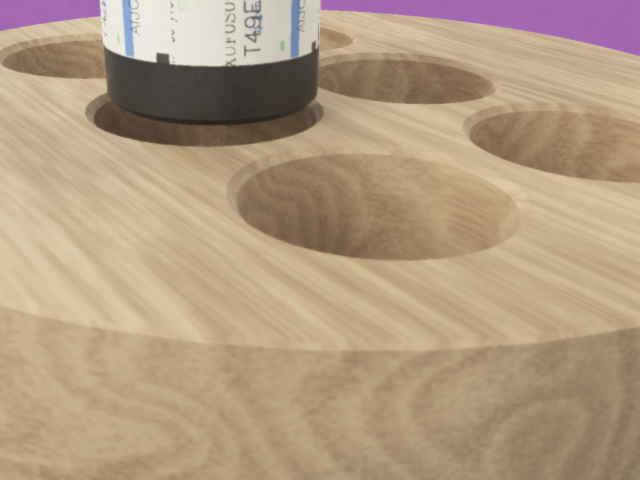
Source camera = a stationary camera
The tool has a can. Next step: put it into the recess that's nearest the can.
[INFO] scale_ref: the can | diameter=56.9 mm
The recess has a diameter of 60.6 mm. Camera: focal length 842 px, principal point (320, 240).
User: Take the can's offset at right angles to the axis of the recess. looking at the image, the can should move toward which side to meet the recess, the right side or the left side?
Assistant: the left side
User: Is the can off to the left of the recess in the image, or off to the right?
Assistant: It's off to the right.
